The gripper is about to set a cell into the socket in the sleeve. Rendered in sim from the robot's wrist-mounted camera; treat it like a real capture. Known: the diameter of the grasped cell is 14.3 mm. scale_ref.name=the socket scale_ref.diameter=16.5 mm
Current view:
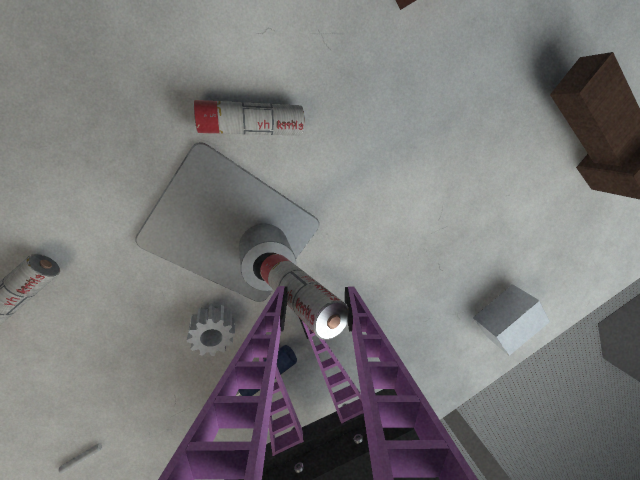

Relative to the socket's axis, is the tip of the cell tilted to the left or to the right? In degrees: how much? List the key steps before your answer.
Tip at (274, 268)
50 mm back along its center line: (332, 320)
If it were straight, that would be at (296, 339)
The difference has a component of 40.7 px to the right
At about 3.09 px/mm, that's 40.7 / 3.09 = 13.2 mm
Its rear end leans asin(13.2 / 50) = 15° that way, so its tip points to the left
Answer: Left, 15°
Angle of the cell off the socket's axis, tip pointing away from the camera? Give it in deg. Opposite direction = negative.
1
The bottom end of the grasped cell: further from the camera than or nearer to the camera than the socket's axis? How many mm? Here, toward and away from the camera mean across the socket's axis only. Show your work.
Tip at (274, 268), socket at (269, 267)
Gap along the axis ≈ 12.6 mm
Pushed straight in, it lands at (271, 257)
Its miss has a component of 9.2 px nearer to the camera
Scale that way ≈ 1.76 px/mm
Offset = 9.2 / 1.76 = 5.2 mm
Answer: Nearer, 5.2 mm
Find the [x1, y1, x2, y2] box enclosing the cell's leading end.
[260, 253, 288, 282]
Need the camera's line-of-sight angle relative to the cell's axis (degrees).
31°
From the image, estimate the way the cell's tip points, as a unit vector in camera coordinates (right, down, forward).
[-0.51, -0.27, 0.82]
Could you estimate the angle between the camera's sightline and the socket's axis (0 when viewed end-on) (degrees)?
28°
